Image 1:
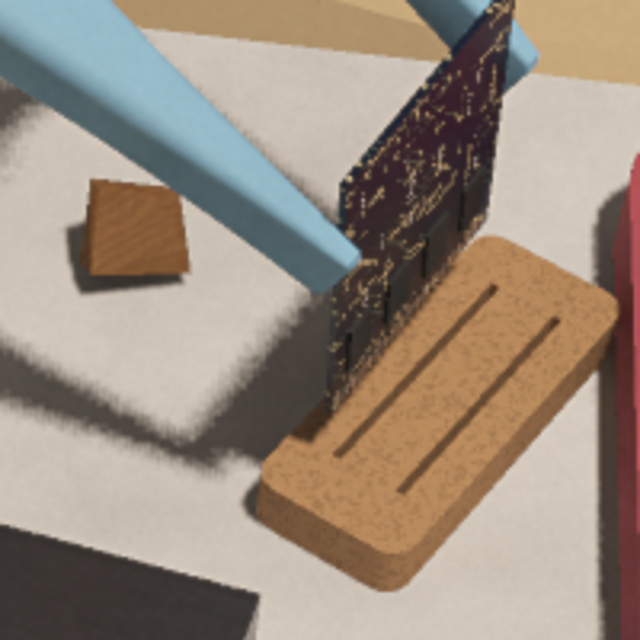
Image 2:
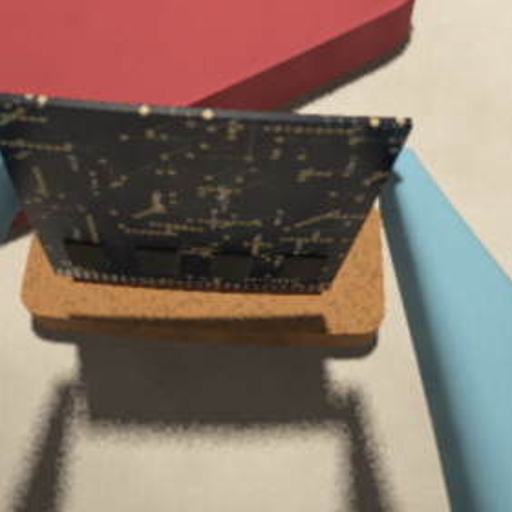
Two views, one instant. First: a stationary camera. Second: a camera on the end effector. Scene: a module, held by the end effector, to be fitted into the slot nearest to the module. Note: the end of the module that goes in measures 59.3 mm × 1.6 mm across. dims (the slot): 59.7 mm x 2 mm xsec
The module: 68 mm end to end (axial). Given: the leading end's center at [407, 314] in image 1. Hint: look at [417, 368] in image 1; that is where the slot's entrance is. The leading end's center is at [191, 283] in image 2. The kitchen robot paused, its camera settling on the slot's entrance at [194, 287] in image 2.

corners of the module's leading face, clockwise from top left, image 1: [478, 220], [484, 223], [333, 412], [326, 409]
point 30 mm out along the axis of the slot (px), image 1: [436, 264]
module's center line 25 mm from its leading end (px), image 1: [415, 233]
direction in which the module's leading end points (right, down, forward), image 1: [0.02, 0.52, 0.86]
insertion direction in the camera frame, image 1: [-0.04, 0.58, 0.81]
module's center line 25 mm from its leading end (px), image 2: [191, 239]
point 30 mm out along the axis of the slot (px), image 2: [179, 237]
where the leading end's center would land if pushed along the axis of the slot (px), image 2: [197, 303]
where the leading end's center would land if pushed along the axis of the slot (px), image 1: [399, 362]
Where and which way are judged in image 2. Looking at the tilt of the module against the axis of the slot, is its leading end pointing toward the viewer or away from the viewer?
away
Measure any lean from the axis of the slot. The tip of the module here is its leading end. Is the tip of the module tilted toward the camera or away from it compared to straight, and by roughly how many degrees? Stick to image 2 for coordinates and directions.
Away from the camera, 2°
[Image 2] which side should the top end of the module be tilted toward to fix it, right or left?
left
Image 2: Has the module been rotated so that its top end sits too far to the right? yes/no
yes
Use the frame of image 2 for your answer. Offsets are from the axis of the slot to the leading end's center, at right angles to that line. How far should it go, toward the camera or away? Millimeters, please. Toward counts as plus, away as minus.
-4.0 mm
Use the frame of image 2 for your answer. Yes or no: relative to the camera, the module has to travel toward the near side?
No
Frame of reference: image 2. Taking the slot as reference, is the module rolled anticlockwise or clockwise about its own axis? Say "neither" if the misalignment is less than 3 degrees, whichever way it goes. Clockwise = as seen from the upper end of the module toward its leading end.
neither
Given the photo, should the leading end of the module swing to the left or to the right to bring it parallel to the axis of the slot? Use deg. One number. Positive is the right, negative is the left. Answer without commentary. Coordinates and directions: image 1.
-3
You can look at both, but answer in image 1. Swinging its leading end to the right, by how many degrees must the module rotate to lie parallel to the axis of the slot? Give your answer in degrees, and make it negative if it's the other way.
-3
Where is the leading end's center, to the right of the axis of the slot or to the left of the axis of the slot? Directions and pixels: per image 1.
left
